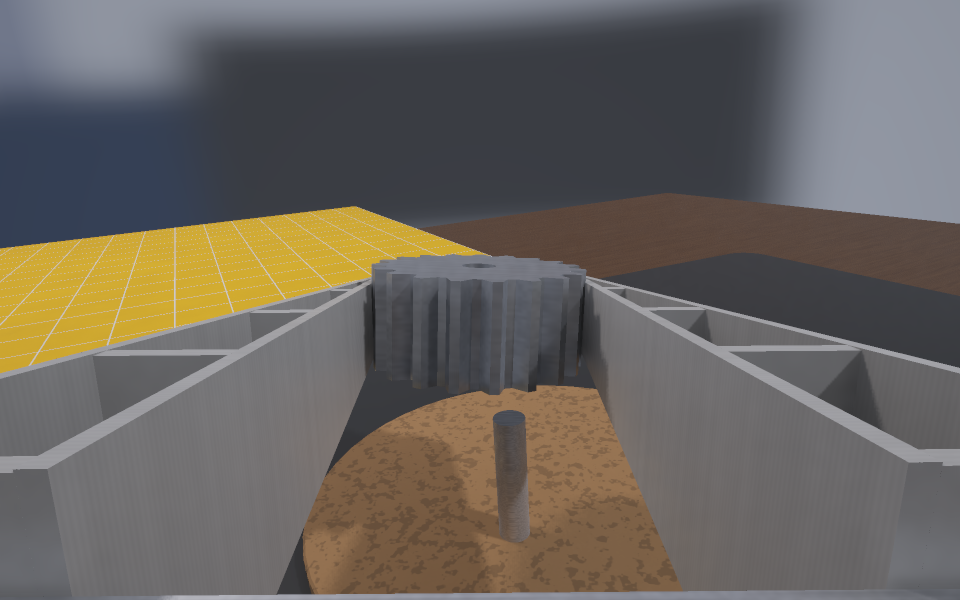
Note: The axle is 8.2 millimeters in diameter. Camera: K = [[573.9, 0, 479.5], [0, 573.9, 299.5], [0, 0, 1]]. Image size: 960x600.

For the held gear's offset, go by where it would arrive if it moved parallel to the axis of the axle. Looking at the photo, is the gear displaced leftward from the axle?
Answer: Yes
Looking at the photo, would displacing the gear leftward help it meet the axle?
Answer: No
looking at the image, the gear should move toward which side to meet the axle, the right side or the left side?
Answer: the right side
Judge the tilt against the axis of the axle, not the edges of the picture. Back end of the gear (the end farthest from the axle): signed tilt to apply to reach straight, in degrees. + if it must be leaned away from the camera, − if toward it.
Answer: -7°
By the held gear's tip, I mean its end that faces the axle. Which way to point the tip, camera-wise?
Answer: Away from the camera.
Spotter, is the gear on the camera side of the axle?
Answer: No
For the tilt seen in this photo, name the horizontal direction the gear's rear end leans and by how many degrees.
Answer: Right, 5°
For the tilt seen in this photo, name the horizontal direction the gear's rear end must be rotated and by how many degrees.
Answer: Left, 5°
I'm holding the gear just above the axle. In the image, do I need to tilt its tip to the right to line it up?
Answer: Yes
